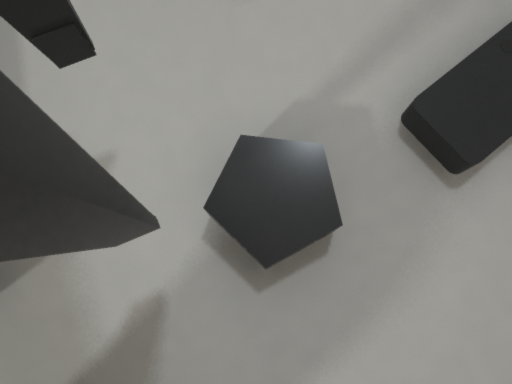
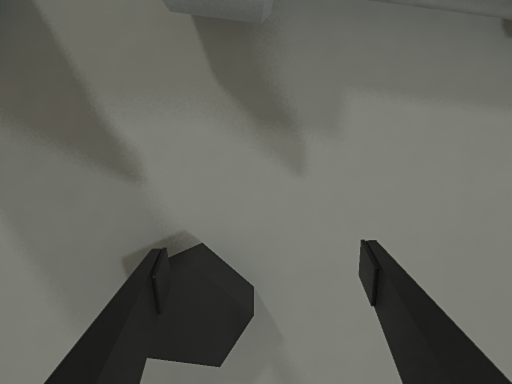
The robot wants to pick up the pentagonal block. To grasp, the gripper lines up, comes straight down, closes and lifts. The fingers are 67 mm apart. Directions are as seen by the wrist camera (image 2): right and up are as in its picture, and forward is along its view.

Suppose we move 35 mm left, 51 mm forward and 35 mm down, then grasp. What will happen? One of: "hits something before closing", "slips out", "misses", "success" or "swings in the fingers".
success

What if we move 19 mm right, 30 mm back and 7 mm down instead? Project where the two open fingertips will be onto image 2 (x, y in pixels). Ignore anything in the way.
[214, 309] and [455, 300]

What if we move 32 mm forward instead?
[184, 251] and [340, 245]

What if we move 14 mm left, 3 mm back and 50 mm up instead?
[128, 123] and [322, 114]
